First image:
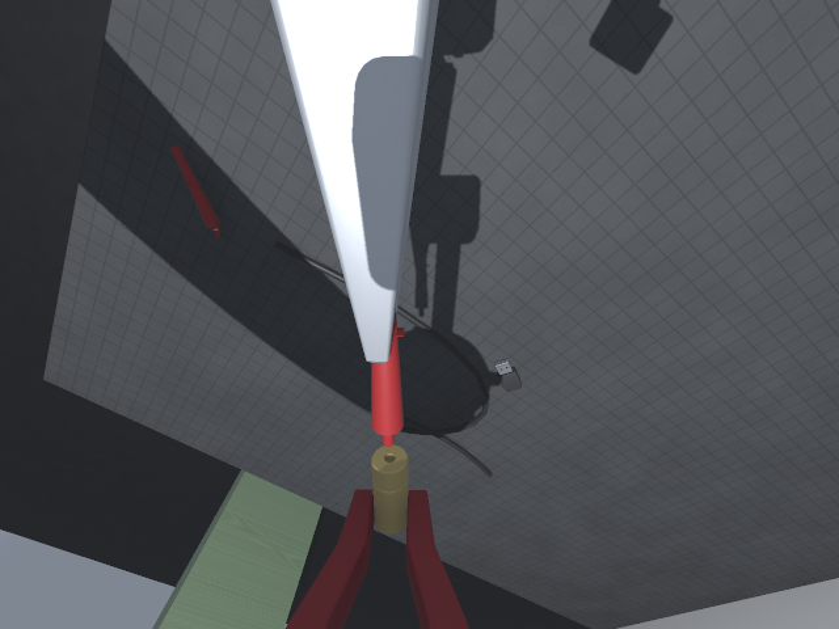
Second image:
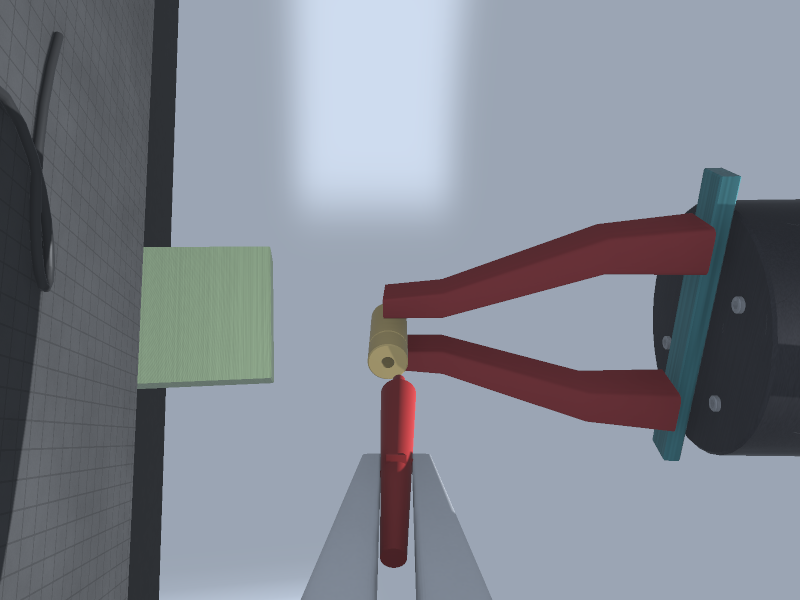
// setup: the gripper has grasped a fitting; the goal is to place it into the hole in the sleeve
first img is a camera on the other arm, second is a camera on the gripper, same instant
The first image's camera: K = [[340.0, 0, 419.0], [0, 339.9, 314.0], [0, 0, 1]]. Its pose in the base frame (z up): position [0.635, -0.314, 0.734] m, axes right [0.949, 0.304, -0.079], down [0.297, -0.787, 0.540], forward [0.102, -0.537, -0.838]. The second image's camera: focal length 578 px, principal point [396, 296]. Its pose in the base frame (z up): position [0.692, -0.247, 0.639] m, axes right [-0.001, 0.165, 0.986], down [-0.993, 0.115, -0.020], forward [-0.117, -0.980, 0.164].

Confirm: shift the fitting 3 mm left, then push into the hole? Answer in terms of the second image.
Yes. It's already straight, so go ahead.
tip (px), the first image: [388, 443]
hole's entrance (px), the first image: [389, 457]
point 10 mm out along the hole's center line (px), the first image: [389, 434]
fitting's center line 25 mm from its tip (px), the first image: [386, 375]
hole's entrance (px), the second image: [387, 362]
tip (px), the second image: [398, 379]
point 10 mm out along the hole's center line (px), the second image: [387, 380]
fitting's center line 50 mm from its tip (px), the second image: [395, 509]
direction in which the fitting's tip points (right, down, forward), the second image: [0.02, -0.42, 0.91]
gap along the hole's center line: 10 mm
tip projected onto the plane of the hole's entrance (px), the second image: [398, 361]
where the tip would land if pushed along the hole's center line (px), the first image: [389, 465]
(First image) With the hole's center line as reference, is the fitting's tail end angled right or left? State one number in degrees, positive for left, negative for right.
0
